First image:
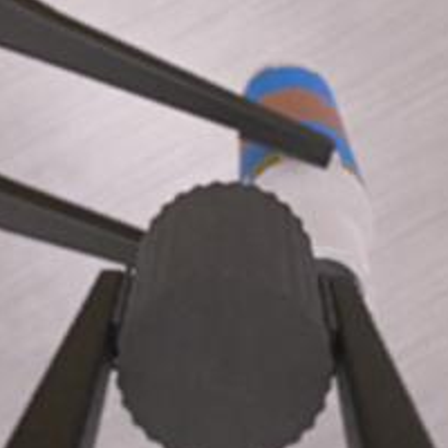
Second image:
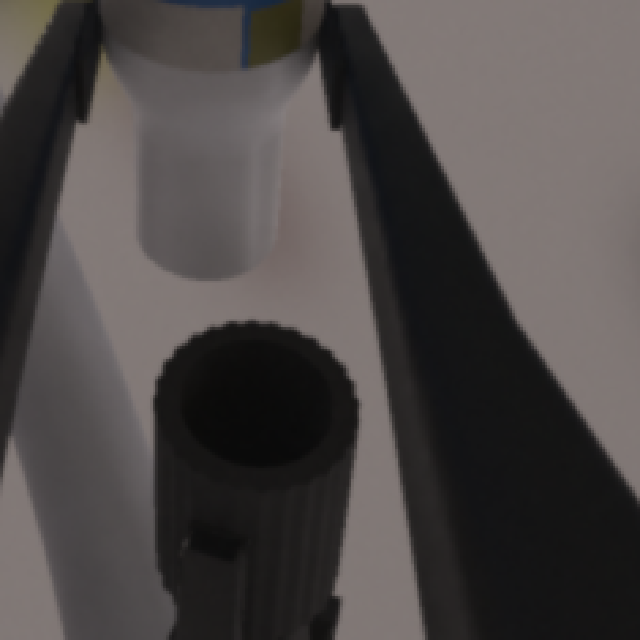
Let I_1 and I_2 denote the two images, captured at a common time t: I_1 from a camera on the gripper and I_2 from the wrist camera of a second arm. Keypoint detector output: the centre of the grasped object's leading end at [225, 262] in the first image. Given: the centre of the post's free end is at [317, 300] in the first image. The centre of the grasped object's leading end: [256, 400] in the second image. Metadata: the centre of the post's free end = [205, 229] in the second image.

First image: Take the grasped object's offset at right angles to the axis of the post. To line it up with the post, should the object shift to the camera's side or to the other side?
the other side
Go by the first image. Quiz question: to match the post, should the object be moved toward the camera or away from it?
Away from it
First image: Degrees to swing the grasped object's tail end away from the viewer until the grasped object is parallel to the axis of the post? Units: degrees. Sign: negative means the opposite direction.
0
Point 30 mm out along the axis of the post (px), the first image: [336, 414]
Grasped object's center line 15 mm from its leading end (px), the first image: [224, 314]
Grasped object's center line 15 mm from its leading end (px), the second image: [251, 483]
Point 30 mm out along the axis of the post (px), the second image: [202, 398]
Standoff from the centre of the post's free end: 10.3 mm
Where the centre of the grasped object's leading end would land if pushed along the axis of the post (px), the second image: [260, 337]
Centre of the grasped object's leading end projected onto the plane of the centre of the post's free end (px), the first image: [226, 232]
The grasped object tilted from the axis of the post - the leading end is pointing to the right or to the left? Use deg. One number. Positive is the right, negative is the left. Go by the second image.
0
